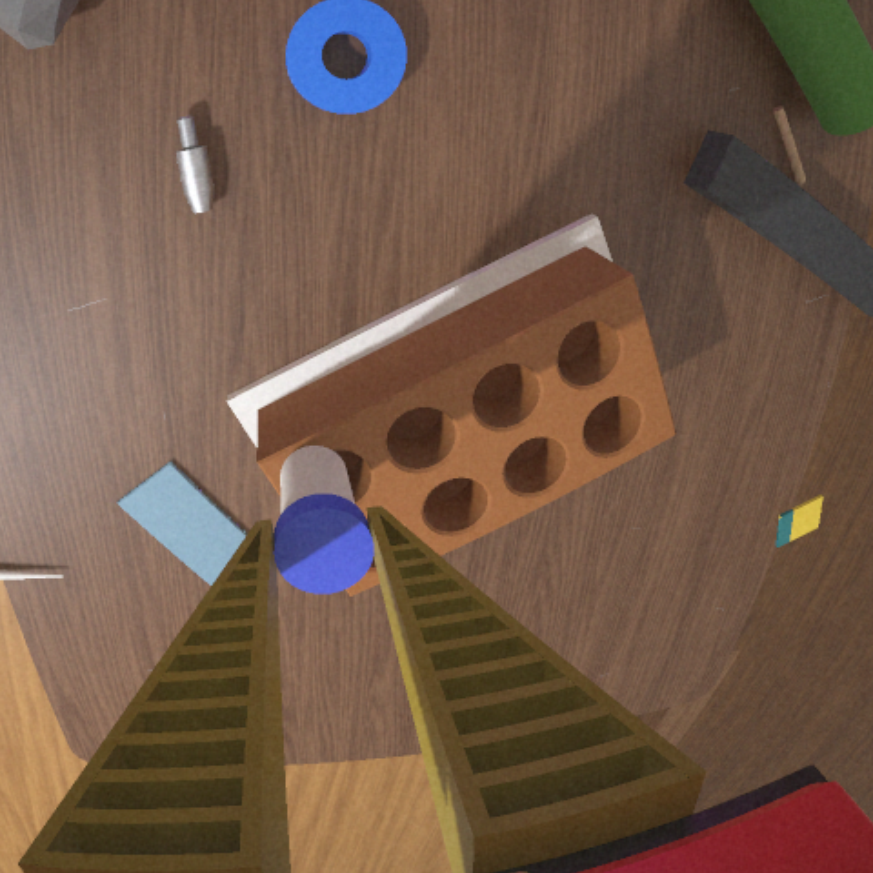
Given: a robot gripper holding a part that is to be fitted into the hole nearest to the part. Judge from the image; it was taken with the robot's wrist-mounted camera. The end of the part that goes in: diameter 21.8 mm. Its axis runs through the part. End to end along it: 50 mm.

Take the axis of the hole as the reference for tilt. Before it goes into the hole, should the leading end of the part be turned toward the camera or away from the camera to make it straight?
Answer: toward

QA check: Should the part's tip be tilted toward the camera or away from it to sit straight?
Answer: The tip should be tilted 8° toward the camera.

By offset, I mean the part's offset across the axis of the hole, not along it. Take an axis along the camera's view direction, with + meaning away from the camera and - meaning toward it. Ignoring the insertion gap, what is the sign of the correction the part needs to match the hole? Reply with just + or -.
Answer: +

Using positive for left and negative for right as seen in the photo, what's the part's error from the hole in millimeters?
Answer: +7.3 mm

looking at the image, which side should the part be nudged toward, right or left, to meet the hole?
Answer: right
